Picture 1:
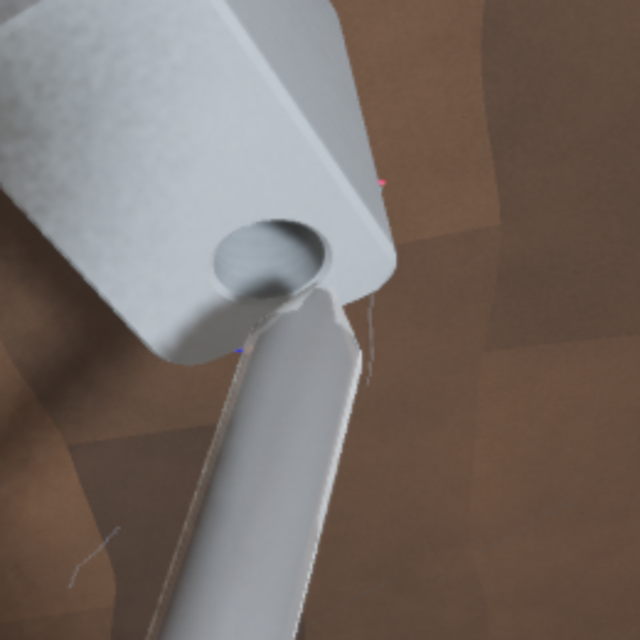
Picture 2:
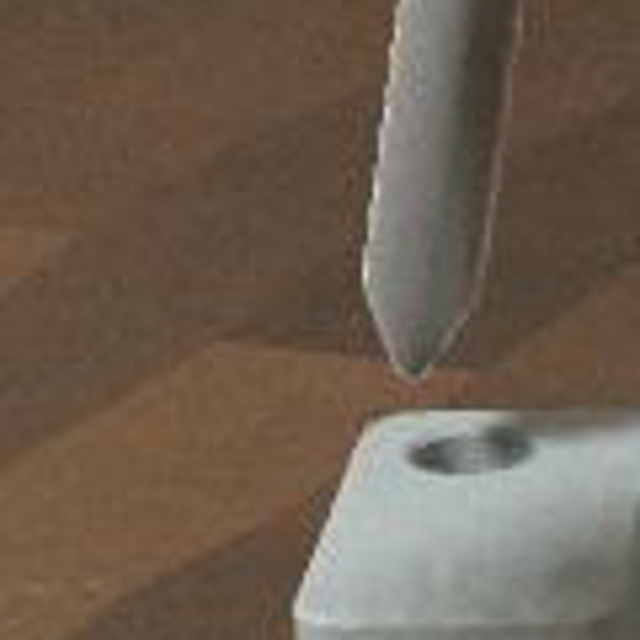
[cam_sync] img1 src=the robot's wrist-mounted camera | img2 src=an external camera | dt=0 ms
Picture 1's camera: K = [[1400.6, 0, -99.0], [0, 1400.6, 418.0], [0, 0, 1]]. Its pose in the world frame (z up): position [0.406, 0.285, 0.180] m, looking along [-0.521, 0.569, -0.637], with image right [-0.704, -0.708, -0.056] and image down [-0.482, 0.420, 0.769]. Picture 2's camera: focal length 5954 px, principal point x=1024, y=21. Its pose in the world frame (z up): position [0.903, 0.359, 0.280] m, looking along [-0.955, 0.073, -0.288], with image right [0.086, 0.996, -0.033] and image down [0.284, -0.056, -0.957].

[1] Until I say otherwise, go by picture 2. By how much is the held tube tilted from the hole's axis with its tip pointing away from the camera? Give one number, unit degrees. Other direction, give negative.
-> +17
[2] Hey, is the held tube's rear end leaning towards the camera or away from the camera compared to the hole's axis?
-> towards
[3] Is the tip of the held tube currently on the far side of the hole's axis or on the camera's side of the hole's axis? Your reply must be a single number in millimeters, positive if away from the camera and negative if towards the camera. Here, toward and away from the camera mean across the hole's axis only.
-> 0
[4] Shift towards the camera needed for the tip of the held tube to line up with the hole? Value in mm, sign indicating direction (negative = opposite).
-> 0
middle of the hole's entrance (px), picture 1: x=269, y=264
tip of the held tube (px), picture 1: x=321, y=292
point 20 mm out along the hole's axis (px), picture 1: x=288, y=384
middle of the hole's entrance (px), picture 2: x=472, y=449
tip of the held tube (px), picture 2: x=409, y=372
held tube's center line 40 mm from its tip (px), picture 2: x=453, y=64
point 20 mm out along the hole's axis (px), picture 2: x=461, y=275
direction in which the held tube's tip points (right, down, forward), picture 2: [-0.17, 0.84, 0.52]
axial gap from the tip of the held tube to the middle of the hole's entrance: 9 mm
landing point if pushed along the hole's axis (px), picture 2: x=415, y=454
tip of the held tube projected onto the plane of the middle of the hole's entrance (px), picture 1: x=310, y=237
